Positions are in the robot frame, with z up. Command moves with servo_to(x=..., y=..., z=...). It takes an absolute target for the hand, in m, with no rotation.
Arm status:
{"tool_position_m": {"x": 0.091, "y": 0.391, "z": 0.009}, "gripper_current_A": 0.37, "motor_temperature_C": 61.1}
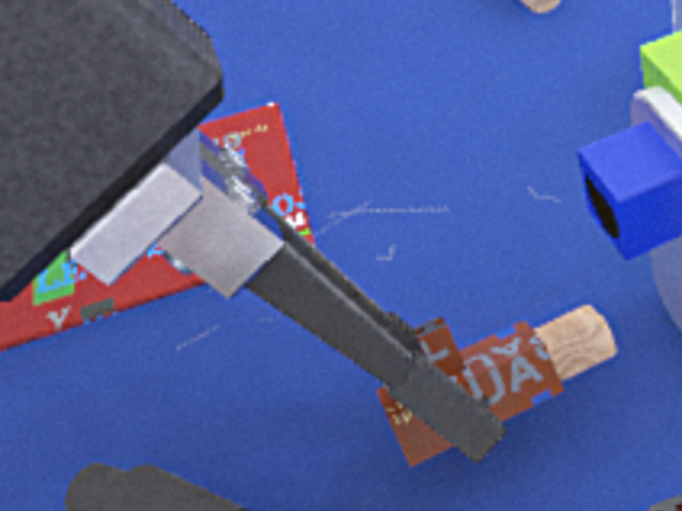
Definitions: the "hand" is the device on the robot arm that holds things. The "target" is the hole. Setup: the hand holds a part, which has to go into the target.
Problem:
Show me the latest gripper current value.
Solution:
0.37 A
